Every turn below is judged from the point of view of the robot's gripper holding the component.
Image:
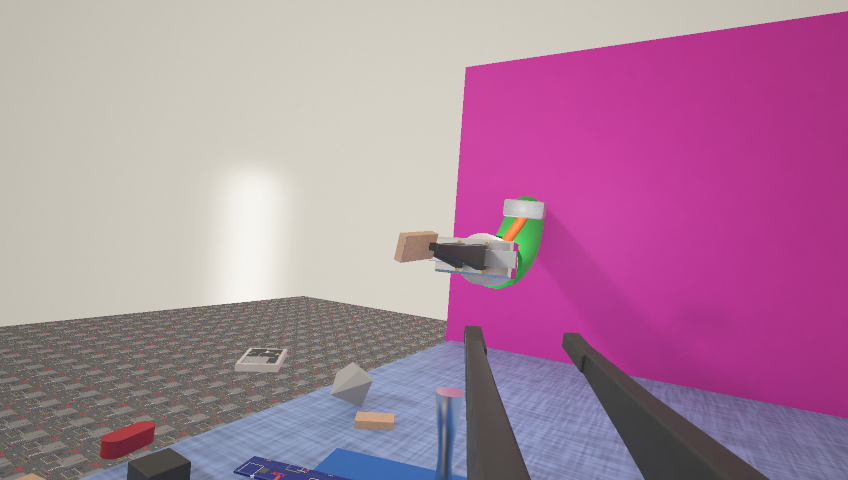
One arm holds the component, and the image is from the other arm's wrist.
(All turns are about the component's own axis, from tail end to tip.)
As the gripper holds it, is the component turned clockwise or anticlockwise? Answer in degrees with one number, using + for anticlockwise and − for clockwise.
16
